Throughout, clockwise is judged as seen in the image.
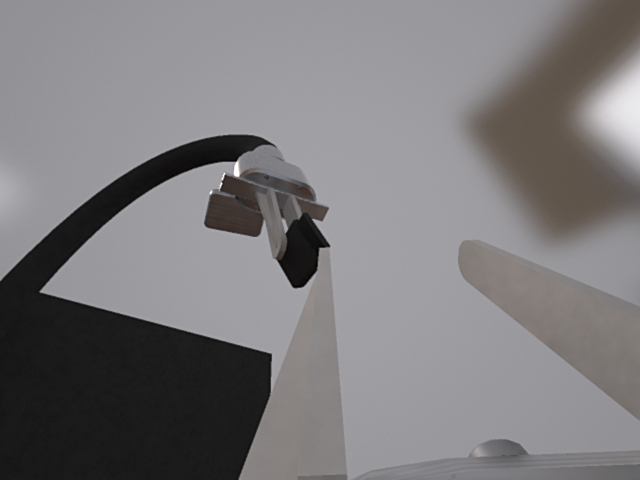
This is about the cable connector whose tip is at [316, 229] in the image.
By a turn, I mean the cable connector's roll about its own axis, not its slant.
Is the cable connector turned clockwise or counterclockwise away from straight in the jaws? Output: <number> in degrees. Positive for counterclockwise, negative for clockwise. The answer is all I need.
28.5
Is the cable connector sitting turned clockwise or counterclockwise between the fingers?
counterclockwise
